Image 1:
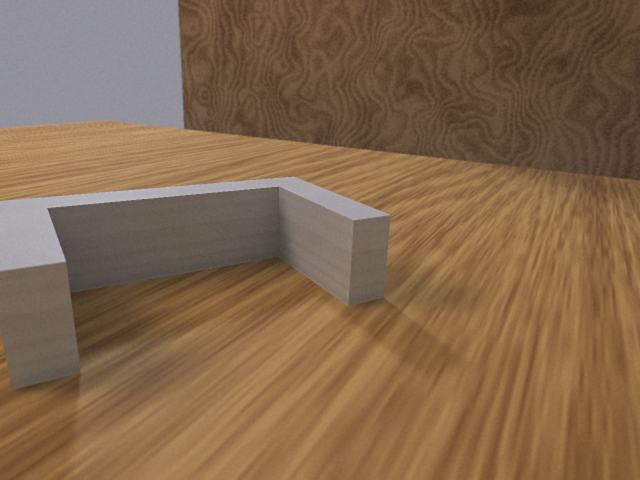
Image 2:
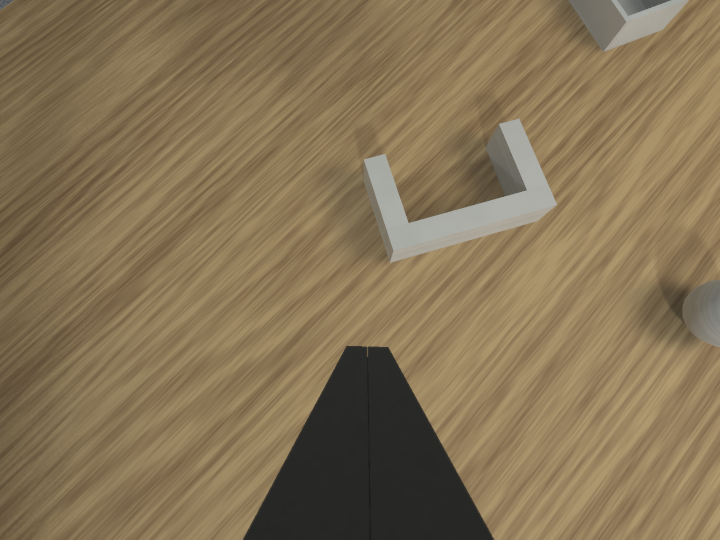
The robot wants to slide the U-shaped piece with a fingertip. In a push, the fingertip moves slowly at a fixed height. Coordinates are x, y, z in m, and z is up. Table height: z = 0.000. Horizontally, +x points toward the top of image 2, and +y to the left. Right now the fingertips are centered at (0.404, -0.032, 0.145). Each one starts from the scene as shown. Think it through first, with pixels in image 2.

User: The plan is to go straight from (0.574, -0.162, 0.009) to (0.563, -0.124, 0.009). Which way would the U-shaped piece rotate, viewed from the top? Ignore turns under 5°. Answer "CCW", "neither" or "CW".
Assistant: Center of mass: (458, 204)
Path: (539, 129) to (488, 142)
Looking along the push, its line passes 0.041 m right of the center of mass.
Pushing on the right turns it counterclockwise.
Answer: CCW

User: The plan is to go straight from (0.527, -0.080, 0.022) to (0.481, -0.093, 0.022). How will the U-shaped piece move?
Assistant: Center of mass: (458, 204)
Path: (433, 179) to (457, 245)
Looking along the push, its line passes 0.013 m right of the center of mass.
Pushing on the right turns it counterclockwise.
Answer: It slides, and turns counterclockwise by about 25° (seen from above).
